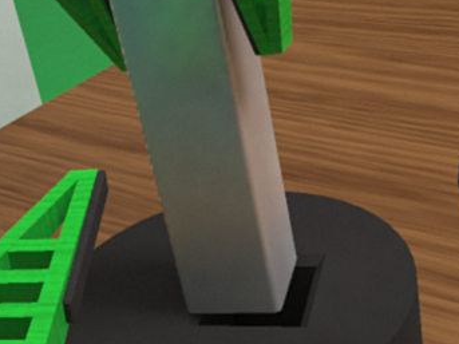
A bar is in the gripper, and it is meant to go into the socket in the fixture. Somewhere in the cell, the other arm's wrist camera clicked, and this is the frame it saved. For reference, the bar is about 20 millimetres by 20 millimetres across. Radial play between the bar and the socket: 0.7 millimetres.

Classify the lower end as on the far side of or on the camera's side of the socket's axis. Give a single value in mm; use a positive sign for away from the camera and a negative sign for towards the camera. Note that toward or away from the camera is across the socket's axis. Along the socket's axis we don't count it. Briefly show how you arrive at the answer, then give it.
Lower end at x=243, y=283, socket at x=257, y=288
Gap along the axis ≈ 1.0 mm
Pushed straight in, it lands at x=244, y=287
Its miss has a component of 3.2 px away from the camera
Scale that way ≈ 2.74 px/mm
Offset = 3.2 / 2.74 = 1.2 mm
=> 1.2
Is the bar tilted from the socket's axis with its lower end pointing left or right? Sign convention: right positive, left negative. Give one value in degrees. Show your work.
Lower end at x=243, y=283
50 mm back along its center line: x=196, y=65
If it were straight, that would be at x=201, y=65
The difference has a component of 5.5 px left
At about 5.36 px/mm, that's 5.5 / 5.36 = 1.0 mm
Its rear end leans asin(1.0 / 50) = 1° that way, so its lower end points right
=> 1
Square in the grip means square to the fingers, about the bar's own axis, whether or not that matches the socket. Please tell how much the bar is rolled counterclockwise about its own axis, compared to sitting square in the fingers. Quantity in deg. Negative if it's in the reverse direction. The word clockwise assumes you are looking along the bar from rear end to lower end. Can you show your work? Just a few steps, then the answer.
Across its lower end, its midline runs from x=198, y=284 to x=289, y=282
Square in the fingers, that would run from x=204, y=275 to x=284, y=291
So it's rolled about 18° counterclockwise
=> 18
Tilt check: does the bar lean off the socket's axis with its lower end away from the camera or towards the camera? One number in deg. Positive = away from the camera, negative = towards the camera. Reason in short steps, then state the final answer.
Lower end at x=243, y=283
50 mm back along its center line: x=196, y=65
If it were straight, that would be at x=201, y=65
The difference has a component of 0.7 px away from the camera
At about 1.94 px/mm, that's 0.7 / 1.94 = 0.4 mm
Its rear end leans asin(0.4 / 50) = 0° that way
=> 0
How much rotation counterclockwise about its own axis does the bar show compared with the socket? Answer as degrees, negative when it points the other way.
0
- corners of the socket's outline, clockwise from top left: x=221, y=259, x=315, y=258, x=298, y=320, x=195, y=319
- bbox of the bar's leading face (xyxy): [185, 255, 297, 313]
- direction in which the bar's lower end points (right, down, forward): [0.16, 0.88, 0.45]
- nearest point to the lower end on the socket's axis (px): x=256, y=284
